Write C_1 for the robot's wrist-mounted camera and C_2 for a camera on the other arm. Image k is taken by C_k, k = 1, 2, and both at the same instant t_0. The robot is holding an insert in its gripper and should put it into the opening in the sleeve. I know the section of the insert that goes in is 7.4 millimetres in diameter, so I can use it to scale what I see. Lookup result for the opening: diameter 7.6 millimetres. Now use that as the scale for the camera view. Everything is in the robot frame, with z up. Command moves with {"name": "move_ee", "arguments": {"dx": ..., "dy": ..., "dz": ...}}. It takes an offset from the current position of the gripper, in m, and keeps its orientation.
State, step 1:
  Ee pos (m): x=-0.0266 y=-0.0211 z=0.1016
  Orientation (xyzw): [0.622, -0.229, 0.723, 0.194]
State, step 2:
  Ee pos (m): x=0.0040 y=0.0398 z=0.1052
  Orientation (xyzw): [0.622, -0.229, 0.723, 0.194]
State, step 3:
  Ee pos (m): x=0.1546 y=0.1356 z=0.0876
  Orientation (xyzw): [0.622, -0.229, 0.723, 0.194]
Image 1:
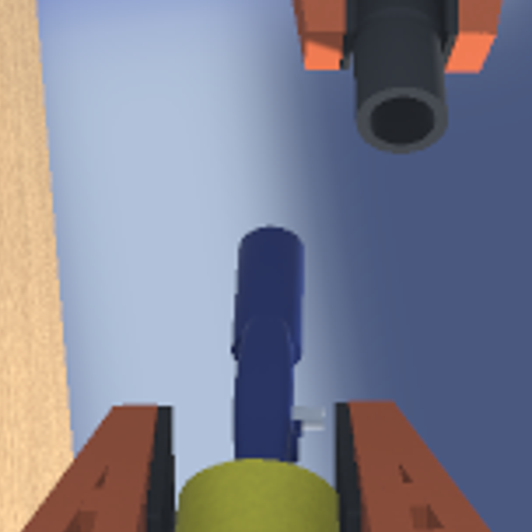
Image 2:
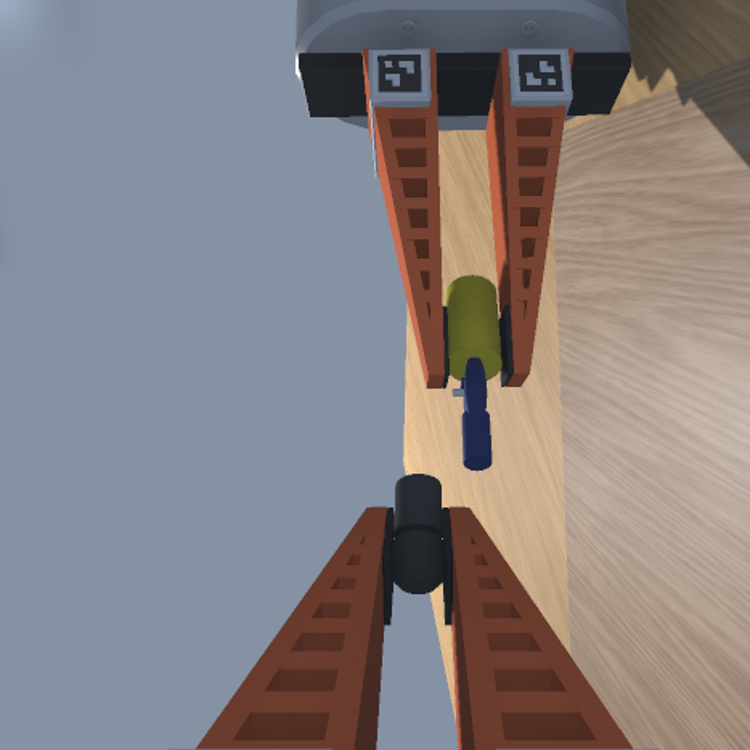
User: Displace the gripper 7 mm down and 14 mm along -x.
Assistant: {"name": "move_ee", "arguments": {"dx": -0.0140, "dy": 0.0000, "dz": -0.0070}}
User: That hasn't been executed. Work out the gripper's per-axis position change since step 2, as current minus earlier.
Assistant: x=0.1506 y=0.0958 z=-0.0176
